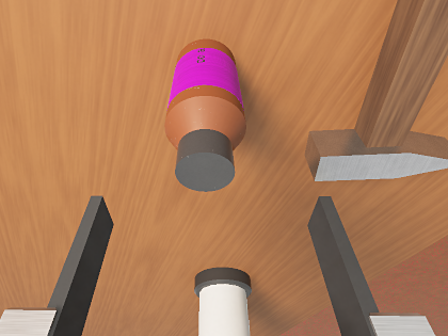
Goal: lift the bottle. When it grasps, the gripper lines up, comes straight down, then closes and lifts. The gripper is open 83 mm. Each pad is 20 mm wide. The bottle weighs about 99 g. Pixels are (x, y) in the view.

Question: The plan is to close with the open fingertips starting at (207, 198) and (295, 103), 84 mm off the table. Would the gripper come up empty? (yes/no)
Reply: yes
